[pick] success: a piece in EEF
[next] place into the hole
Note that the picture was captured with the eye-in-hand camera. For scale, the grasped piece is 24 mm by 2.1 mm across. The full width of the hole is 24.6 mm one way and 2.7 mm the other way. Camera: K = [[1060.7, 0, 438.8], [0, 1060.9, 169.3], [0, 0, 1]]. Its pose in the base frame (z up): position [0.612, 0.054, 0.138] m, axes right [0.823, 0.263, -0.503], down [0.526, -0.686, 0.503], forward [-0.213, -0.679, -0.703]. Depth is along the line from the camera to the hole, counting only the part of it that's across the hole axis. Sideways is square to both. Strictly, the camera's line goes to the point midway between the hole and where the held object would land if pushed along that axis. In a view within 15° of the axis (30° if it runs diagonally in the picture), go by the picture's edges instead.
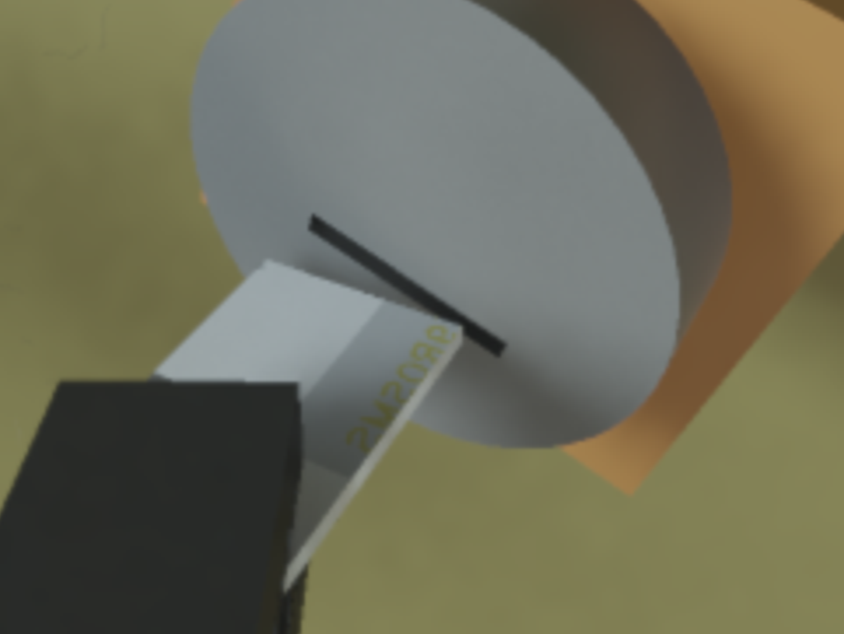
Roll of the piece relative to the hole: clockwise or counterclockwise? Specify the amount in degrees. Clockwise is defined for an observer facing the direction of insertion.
counterclockwise, 19.9°
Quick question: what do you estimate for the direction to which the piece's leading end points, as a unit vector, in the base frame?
[-0.04, 0.02, -1.00]
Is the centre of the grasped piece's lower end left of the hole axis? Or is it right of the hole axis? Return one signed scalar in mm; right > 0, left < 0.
-2.3
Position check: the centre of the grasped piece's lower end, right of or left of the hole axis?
left
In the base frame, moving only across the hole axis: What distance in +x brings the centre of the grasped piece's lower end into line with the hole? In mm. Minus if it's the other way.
3.2
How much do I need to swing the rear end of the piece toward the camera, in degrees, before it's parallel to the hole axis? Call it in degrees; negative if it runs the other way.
0.3
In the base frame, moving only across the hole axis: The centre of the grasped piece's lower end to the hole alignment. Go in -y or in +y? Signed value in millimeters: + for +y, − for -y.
3.0
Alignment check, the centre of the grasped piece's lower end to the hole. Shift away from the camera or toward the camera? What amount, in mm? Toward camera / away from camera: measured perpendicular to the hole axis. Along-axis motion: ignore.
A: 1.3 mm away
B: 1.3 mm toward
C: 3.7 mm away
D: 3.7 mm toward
D
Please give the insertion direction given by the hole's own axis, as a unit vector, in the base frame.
[0.00, 0.00, -1.00]
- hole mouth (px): (404, 284)
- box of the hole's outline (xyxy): [307, 212, 507, 358]
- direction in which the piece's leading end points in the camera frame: [0.47, -0.53, 0.70]
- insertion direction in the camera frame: [0.50, -0.50, 0.70]
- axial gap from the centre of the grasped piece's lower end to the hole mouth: 2.2 mm
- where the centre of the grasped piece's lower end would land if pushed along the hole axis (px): (373, 285)
